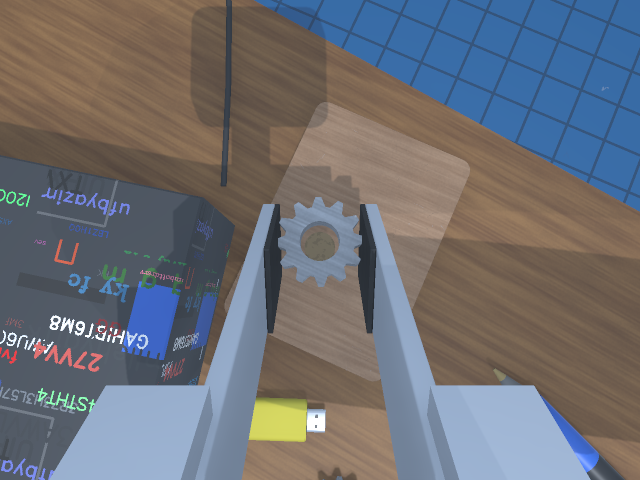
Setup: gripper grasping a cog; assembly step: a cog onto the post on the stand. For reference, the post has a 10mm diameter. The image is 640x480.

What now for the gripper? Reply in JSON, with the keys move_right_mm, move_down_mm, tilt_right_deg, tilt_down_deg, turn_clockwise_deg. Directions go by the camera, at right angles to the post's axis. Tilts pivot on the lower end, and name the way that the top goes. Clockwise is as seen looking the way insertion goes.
{"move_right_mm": 0.0, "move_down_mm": -0.6, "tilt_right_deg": 0, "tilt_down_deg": 0, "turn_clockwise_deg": 0}
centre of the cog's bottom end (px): (319, 244)
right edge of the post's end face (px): (335, 247)
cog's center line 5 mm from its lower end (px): (319, 242)
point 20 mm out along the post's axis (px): (319, 239)
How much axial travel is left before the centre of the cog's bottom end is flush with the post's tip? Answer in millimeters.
Hard to tell when looking along the axis: roughly 2 to 19 mm. A look from the side would help.
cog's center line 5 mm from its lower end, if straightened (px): (319, 242)
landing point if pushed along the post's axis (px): (319, 248)
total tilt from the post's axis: 0°
